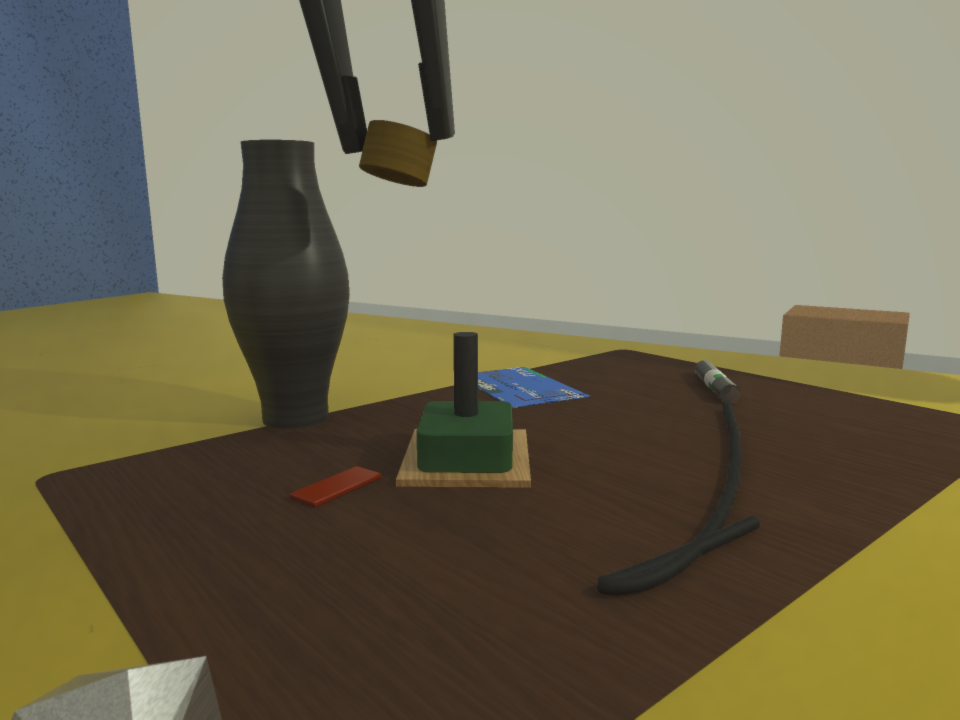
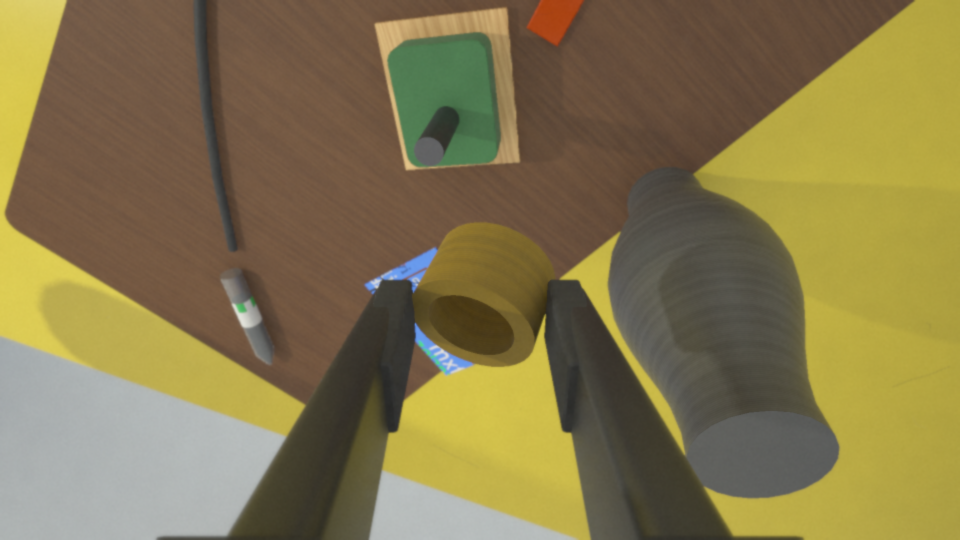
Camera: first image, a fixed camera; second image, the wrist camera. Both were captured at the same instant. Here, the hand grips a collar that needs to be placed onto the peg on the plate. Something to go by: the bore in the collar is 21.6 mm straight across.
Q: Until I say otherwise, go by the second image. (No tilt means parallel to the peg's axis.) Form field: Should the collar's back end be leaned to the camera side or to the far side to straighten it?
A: The back end should be leaned 16° to the camera side.

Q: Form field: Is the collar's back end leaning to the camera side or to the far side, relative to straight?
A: The back end leans 16° to the far side.

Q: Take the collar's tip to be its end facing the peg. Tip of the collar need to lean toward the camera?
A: No

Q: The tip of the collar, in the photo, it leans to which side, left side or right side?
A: right

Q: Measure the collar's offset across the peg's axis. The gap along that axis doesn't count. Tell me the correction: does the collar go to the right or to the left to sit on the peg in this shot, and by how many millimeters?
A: To the left, 31.7 millimeters

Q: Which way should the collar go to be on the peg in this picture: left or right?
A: left

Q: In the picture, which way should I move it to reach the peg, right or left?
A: left
